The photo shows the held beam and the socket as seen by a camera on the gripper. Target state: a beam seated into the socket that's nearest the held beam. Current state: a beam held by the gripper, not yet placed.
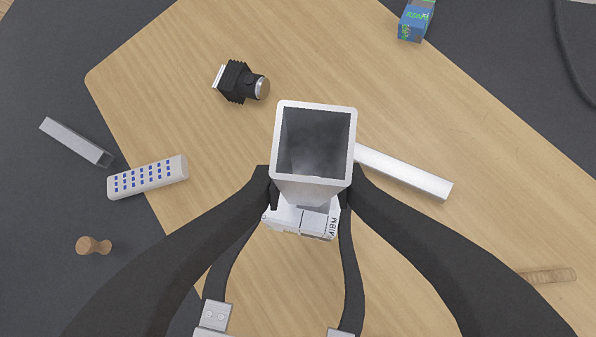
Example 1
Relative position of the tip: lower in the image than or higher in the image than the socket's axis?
Higher

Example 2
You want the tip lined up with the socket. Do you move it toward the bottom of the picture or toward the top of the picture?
Down

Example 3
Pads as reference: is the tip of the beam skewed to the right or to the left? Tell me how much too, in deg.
Left, 2 degrees
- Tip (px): (305, 189)

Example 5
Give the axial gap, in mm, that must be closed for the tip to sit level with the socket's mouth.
Unclear from nearly end-on: roughly 3 to 25 mm. A side view would help.

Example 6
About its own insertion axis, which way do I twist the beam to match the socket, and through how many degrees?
Clockwise, through 6 degrees.

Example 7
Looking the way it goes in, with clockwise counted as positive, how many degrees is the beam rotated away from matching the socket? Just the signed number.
-6

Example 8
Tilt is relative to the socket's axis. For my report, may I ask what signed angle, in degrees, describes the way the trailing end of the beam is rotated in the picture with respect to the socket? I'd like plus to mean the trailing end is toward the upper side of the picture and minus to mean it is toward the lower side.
-8°

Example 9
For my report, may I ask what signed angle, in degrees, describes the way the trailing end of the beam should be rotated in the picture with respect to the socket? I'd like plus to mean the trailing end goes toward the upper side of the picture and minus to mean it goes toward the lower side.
+8°

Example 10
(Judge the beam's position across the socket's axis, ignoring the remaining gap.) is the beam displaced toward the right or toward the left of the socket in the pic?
toward the left

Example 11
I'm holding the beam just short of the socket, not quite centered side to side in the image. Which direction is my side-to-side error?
Leftward.

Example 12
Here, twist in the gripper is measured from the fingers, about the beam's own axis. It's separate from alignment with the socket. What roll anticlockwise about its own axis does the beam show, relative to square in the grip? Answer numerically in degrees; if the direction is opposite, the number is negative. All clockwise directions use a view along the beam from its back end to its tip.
-8
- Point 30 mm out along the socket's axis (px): (317, 183)
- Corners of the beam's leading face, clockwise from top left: (290, 170), (323, 174), (320, 207), (286, 203)
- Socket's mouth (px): (315, 195)
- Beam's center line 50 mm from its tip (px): (307, 178)
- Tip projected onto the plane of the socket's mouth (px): (304, 192)
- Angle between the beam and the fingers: 27 degrees
